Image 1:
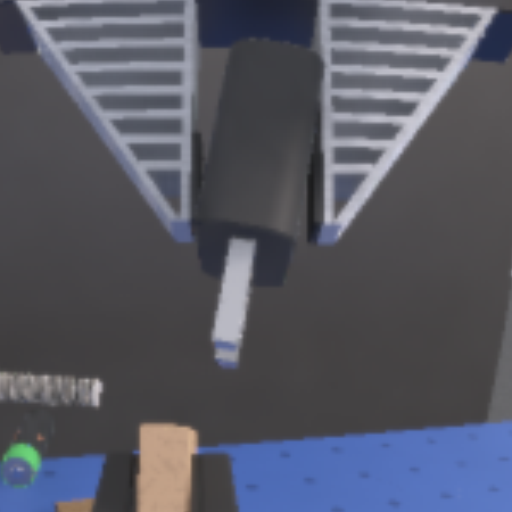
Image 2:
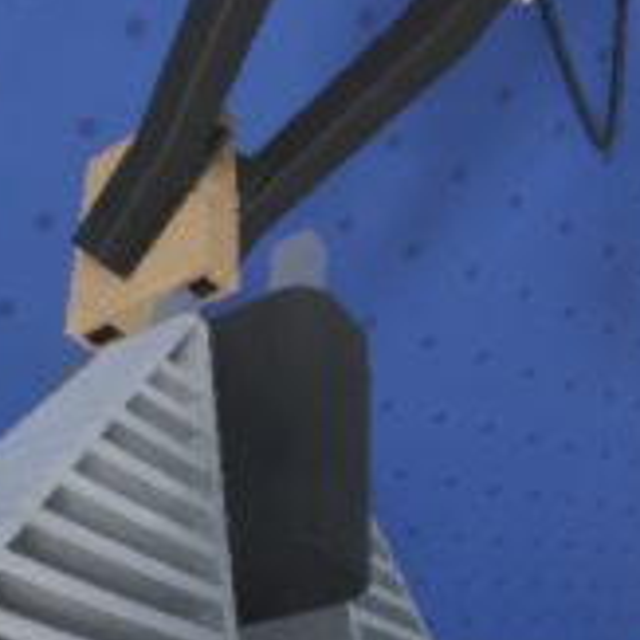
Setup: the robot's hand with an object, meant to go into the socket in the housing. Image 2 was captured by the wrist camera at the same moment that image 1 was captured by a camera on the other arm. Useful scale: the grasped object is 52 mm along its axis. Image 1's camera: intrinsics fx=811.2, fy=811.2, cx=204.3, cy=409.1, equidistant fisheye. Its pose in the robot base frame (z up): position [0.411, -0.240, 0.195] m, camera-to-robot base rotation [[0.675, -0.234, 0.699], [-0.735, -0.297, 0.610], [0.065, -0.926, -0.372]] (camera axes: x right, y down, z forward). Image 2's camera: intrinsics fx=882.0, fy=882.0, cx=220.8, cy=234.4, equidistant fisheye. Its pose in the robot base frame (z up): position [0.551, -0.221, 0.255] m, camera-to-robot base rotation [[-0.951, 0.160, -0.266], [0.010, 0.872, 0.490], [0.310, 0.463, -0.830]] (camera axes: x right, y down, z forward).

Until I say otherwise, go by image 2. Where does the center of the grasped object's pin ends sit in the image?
[236, 272]
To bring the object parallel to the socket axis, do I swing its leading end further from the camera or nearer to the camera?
nearer
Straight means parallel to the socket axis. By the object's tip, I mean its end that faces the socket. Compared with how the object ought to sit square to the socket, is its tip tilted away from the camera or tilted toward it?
Away from the camera
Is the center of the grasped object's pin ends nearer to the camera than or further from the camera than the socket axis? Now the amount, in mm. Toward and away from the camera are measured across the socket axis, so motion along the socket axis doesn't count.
nearer, 26.0 mm
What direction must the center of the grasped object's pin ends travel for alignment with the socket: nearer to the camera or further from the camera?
further
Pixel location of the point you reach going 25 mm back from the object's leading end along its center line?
[218, 406]
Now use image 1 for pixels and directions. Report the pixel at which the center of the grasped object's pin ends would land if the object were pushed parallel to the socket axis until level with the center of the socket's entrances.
[222, 425]
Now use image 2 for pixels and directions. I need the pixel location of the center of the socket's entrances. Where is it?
[148, 313]
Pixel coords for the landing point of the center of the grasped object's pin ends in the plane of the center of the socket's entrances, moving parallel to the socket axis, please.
[235, 213]
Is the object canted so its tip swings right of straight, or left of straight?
Right
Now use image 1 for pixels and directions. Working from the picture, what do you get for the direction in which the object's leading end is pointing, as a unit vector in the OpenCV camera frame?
[-0.18, 0.98, -0.07]
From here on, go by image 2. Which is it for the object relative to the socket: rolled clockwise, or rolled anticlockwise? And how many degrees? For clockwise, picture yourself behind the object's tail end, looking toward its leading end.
0°
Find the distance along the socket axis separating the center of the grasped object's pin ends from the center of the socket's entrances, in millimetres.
12.0 mm
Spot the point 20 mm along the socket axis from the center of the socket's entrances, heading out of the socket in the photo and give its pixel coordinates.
[143, 409]
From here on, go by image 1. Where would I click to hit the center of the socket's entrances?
[171, 428]
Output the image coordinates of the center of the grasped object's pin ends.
[225, 356]
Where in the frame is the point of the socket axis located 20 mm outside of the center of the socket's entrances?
[174, 333]
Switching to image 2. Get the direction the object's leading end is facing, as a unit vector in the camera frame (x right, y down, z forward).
[0.10, -0.65, 0.75]
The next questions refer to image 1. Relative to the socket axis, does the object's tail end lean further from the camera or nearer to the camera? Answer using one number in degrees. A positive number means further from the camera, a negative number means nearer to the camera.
1
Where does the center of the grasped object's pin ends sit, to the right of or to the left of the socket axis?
right
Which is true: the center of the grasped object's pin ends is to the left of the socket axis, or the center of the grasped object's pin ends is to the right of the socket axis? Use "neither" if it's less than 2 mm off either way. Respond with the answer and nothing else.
right
